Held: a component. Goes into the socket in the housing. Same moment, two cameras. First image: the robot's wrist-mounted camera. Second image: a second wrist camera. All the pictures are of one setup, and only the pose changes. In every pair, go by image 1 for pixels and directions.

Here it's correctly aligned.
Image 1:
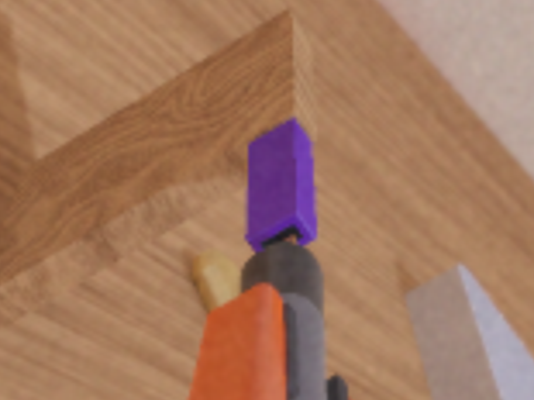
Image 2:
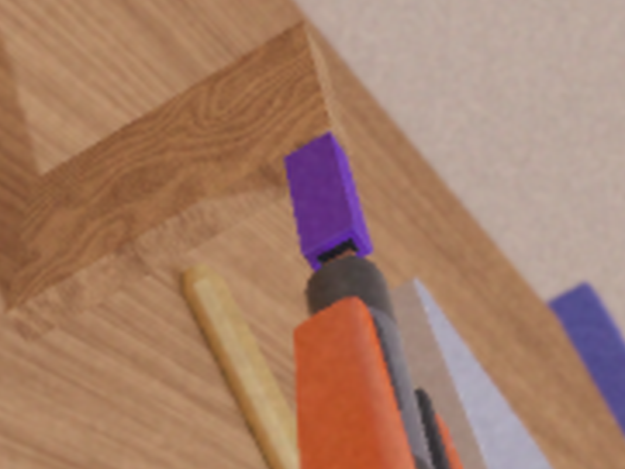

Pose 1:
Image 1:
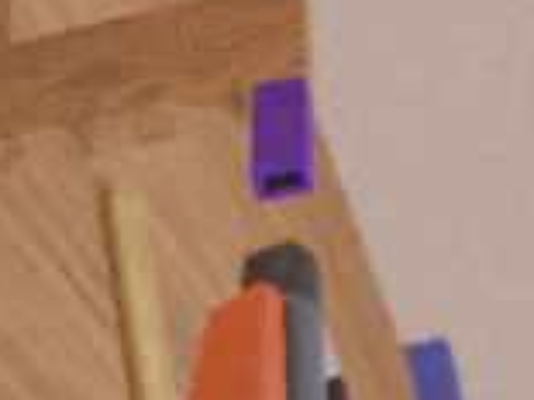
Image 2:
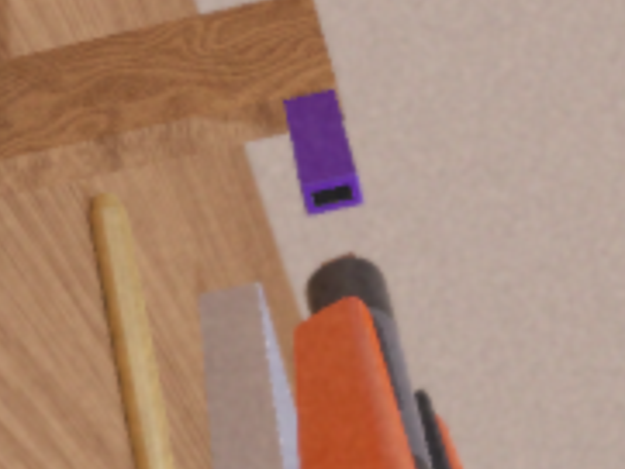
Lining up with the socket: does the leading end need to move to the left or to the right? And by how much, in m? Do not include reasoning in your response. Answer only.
0.0001 m right
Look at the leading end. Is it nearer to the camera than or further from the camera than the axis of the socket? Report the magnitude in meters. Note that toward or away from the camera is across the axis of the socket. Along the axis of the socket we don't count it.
0.0039 m further
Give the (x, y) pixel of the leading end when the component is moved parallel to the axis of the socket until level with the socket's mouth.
(281, 207)
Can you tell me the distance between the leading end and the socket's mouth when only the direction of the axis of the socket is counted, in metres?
0.0116

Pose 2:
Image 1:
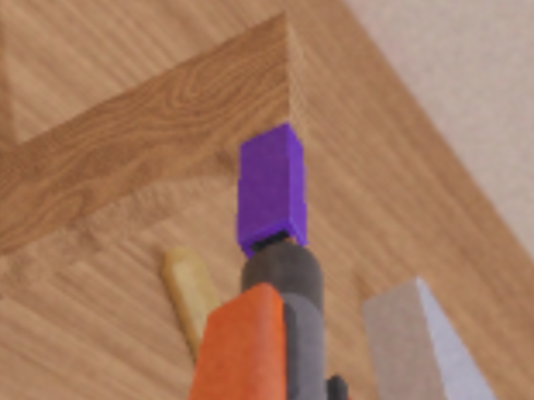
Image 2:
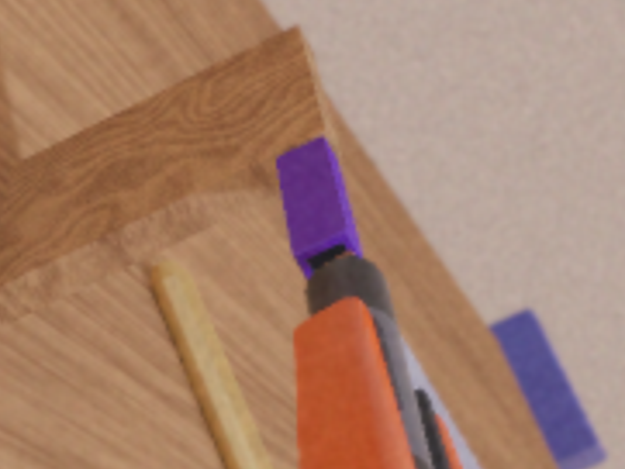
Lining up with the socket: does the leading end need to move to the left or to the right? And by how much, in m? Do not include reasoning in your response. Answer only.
0.0013 m left
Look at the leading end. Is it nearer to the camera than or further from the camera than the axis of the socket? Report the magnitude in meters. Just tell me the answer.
0.0003 m nearer
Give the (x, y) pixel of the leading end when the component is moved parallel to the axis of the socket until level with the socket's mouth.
(281, 241)
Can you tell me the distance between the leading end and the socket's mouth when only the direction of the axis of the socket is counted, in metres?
0.0014

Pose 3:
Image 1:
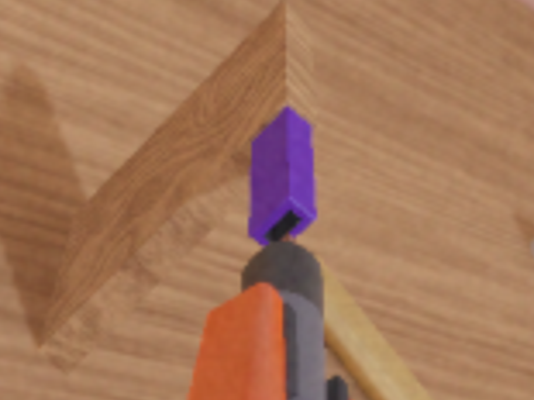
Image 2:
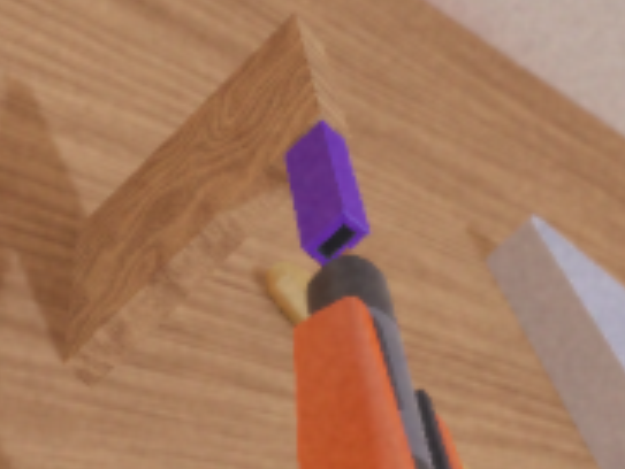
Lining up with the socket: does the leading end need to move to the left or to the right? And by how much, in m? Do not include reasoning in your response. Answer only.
0.0002 m right
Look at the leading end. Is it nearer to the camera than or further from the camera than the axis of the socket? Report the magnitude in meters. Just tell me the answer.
0.0002 m further
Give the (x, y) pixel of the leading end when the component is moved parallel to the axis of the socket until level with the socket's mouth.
(281, 229)
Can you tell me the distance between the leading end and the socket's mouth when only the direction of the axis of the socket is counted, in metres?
0.0051
